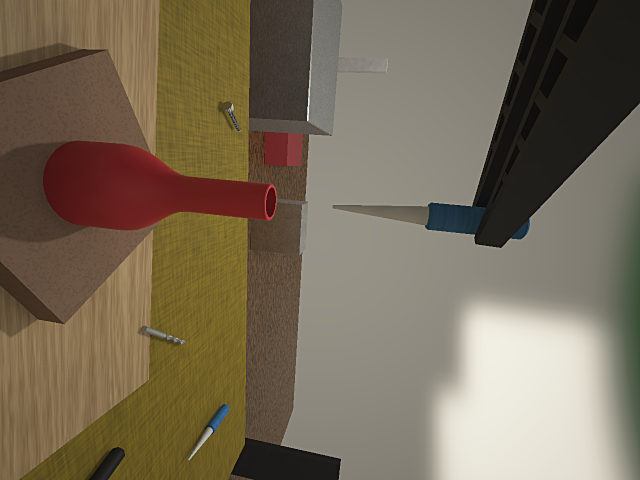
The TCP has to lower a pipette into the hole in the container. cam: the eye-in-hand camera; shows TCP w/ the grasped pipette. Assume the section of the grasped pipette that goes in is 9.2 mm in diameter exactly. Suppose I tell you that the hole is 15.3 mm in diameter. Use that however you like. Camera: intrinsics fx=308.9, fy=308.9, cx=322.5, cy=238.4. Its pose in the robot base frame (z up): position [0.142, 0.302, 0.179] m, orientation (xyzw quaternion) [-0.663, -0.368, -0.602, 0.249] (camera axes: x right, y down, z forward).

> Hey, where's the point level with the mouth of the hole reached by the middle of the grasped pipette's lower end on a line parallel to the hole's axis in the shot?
(271, 200)
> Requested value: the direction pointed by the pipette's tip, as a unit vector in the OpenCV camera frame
[-0.98, -0.11, 0.15]
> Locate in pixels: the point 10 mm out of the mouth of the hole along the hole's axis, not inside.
(289, 204)
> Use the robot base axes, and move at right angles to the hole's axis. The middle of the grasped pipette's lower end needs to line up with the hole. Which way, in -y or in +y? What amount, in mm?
-y, 0.6 mm
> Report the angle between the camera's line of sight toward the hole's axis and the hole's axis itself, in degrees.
71°
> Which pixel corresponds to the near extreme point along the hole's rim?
(266, 202)
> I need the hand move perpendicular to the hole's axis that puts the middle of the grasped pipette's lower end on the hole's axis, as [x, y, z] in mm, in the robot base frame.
[0.8, -0.6, 0.0]
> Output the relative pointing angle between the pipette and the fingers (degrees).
88°
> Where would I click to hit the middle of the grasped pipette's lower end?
(332, 206)
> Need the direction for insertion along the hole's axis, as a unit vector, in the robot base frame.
[0.00, 0.00, -1.00]
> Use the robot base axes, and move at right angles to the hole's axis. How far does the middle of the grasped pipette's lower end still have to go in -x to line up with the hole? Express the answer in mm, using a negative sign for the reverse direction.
-0.8
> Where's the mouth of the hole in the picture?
(271, 202)
